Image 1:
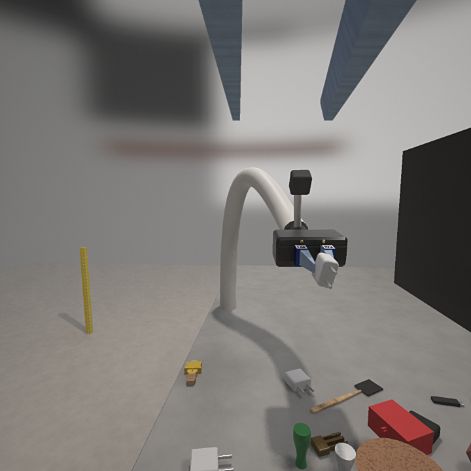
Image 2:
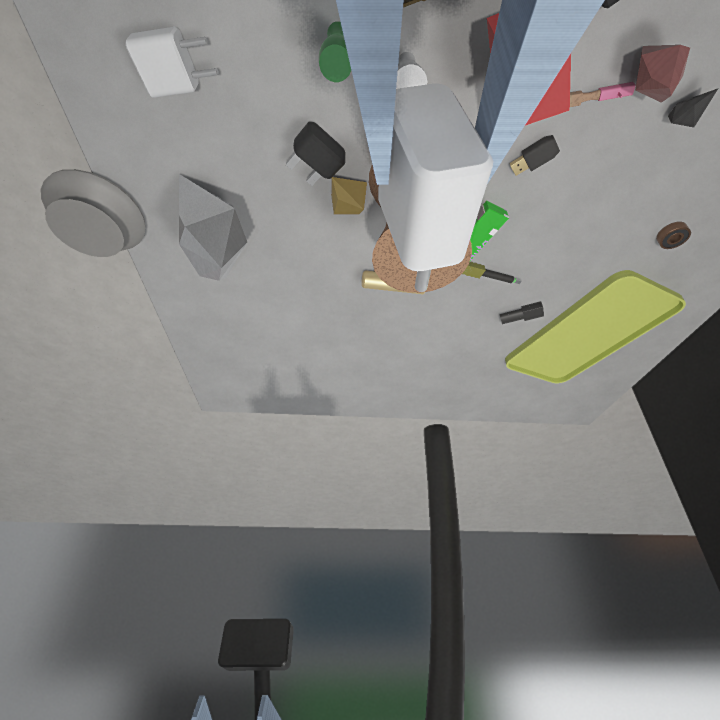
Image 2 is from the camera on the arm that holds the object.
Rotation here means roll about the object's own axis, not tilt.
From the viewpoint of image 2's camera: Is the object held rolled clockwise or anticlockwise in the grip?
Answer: Anticlockwise
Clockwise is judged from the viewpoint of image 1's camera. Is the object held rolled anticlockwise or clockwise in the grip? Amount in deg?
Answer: Clockwise, 13°
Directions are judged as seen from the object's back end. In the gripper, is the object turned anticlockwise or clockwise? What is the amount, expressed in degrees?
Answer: Anticlockwise, 13°
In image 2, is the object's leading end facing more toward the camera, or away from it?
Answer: Away
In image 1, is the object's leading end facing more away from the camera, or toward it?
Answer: Toward
